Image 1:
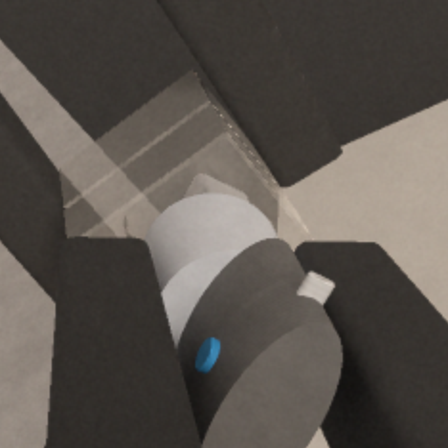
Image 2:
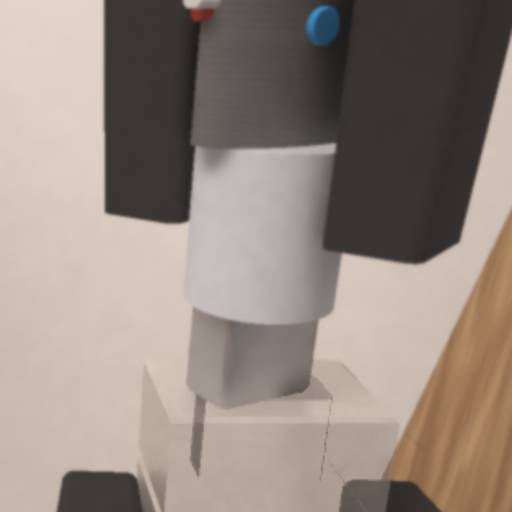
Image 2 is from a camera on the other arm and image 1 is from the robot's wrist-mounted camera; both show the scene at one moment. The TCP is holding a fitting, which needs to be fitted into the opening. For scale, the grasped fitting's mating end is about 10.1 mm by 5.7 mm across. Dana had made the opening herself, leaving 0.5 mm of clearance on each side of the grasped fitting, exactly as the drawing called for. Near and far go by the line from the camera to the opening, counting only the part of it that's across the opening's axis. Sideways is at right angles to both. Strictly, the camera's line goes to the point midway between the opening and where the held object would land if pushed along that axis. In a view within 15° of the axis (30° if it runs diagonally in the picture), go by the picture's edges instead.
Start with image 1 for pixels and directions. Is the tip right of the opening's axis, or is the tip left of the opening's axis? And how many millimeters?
Right, 1.4 mm
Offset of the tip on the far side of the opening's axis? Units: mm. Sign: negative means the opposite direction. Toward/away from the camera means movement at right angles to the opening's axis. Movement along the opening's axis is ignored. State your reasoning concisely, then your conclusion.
Image 1: tip at (198, 224), opening at (191, 245)
Image 2: tip at (247, 388), opening at (263, 386)
Let g be the gap along the axis, d the offset away from image 1's camera, and s the offset to the right in image 1
s ≈ 1.4 mm
In image 1 it looks -1.6 mm out along the axis: 0.43 g + 0.9 d - 0.01 s = -1.6
In image 2 it looks -0.4 mm out along the axis: 0.94 g + 0.35 d = -0.4
Solving: g = 0.3 mm, d = -1.9 mm
=> -1.9
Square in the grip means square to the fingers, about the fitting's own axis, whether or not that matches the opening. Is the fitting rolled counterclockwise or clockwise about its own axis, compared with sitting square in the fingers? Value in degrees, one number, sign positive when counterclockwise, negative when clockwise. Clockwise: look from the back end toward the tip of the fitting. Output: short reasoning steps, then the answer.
Across its tip, its midline runs from (175, 265) to (222, 183)
Square in the fingers, that would run from (195, 269) to (201, 179)
So it's rolled about 25° clockwise
=> -25
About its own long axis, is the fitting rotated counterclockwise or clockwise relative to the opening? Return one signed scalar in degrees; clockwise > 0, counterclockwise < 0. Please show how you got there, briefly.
Across its tip, its midline runs from (175, 265) to (222, 183)
Matched to the opening, that would run from (159, 252) to (238, 196)
So it's rolled about 25° counterclockwise
=> -25
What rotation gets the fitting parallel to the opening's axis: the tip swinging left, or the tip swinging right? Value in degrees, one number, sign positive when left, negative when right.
1
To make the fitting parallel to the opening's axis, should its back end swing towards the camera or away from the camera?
Away
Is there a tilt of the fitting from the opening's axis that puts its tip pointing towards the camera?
No
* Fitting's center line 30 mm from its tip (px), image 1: (249, 370)
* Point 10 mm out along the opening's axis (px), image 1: (207, 289)
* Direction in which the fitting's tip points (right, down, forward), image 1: [0.06, -0.29, 0.95]
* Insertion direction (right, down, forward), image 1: [0.03, -0.33, 0.94]
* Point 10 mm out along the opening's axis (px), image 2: (275, 278)
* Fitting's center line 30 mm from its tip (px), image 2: (289, 32)
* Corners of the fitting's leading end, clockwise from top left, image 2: (184, 386), (269, 368), (309, 390), (222, 410)
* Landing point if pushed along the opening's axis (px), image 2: (246, 391)
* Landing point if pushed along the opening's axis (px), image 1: (198, 223)
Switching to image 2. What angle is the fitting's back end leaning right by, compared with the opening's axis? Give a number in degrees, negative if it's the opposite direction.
1
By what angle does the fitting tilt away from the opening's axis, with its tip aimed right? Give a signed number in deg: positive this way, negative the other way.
-1
